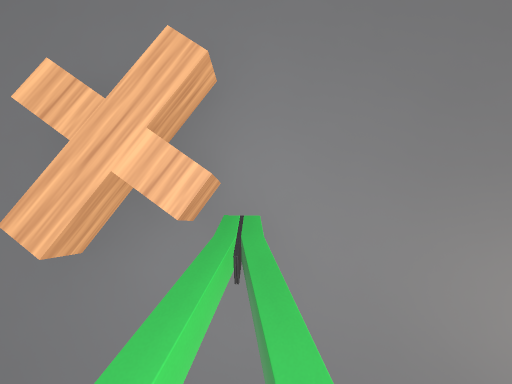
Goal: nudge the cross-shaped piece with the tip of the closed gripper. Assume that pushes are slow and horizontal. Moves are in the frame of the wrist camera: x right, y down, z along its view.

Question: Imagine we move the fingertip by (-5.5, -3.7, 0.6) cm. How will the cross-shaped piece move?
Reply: It slides along with almost no turn.
